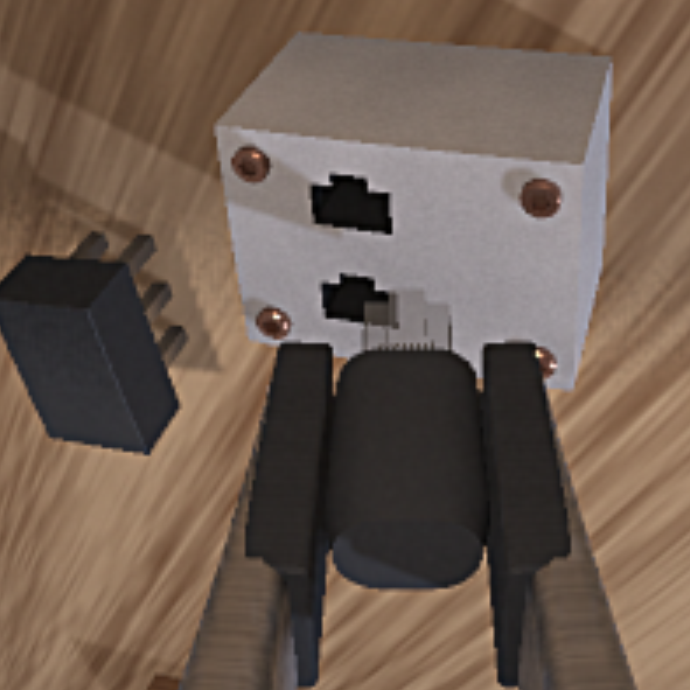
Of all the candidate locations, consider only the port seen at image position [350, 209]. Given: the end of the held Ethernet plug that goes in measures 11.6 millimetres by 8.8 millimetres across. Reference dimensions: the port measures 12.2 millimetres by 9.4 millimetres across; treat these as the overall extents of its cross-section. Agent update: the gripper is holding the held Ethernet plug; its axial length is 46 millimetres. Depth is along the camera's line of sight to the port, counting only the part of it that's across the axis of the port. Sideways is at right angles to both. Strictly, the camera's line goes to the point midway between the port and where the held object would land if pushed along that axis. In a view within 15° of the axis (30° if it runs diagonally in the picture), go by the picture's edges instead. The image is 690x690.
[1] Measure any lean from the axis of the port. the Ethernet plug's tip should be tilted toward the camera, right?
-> yes

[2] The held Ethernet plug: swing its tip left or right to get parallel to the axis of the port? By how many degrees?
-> right, 12°

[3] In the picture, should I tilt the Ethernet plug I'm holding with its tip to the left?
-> No

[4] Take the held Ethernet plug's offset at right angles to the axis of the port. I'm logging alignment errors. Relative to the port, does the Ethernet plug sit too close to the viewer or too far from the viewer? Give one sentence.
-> It sits too far from the viewer.

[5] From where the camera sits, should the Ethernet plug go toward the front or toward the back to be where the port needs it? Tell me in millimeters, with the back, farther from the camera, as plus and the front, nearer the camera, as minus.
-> -5 mm

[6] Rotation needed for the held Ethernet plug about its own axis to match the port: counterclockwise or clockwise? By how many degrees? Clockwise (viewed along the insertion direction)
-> counterclockwise, 2°

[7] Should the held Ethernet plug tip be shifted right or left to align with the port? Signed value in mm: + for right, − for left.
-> -14

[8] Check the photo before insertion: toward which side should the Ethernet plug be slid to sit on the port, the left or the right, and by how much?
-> The left, 14 mm

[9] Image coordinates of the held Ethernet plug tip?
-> (407, 321)

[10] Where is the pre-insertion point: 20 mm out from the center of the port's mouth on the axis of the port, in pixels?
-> (301, 291)

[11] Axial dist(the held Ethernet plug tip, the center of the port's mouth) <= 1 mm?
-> no

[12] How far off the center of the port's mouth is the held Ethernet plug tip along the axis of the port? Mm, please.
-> 11 mm

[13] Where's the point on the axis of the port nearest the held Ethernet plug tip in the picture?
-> (325, 251)

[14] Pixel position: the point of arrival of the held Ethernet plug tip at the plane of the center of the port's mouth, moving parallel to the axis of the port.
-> (427, 276)

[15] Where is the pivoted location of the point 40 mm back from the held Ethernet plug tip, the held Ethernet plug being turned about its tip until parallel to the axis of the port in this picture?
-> (307, 535)
